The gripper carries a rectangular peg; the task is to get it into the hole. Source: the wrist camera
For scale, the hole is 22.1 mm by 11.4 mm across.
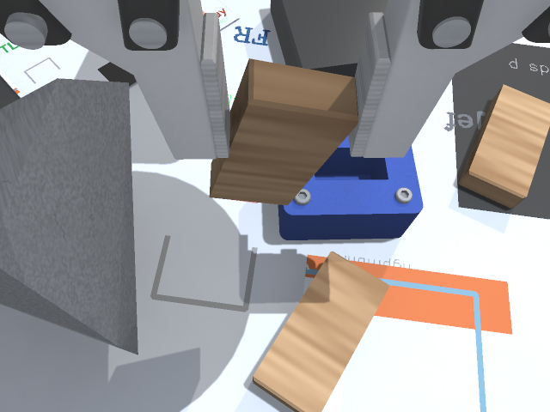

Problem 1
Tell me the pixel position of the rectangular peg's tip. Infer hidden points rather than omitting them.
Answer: (249, 185)

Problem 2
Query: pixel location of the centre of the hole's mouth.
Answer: (349, 163)

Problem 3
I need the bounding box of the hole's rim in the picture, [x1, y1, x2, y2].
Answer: [312, 147, 388, 180]

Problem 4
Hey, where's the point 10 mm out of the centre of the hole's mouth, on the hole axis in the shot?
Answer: (356, 145)

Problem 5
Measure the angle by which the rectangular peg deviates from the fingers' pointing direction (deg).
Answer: 16.5 degrees

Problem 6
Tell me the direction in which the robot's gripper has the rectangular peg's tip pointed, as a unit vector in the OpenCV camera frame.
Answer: [-0.27, 0.34, 0.90]

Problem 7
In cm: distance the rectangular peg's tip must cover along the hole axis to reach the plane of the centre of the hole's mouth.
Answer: 1.71 cm

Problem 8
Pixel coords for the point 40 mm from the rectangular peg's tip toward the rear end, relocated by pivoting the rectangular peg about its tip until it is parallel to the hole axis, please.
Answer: (250, 77)

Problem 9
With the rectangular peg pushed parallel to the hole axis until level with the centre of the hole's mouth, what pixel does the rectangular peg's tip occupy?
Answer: (248, 214)

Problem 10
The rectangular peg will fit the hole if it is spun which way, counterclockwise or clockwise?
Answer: counterclockwise

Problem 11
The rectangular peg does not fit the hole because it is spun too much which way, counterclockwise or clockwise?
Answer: clockwise

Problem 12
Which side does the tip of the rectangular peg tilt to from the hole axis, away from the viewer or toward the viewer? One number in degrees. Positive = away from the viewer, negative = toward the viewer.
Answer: 2.1

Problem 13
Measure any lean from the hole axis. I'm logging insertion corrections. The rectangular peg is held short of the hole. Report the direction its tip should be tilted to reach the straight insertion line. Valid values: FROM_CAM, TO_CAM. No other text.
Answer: TO_CAM

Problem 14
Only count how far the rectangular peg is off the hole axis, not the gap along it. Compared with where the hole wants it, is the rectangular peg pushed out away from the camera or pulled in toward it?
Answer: Pulled in

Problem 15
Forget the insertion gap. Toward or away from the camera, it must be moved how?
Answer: Away from the camera

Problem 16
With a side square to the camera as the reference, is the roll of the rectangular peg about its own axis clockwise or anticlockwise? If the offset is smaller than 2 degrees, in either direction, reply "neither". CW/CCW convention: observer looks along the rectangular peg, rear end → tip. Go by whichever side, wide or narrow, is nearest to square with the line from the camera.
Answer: anticlockwise

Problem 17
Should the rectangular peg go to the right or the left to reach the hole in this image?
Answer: The right

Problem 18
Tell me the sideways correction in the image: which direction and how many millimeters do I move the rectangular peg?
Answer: Right, 25.6 mm

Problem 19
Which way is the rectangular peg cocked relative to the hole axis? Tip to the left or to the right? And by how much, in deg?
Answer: left, 13.5 degrees

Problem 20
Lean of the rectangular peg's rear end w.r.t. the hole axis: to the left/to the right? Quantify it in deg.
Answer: right, 13.5 degrees
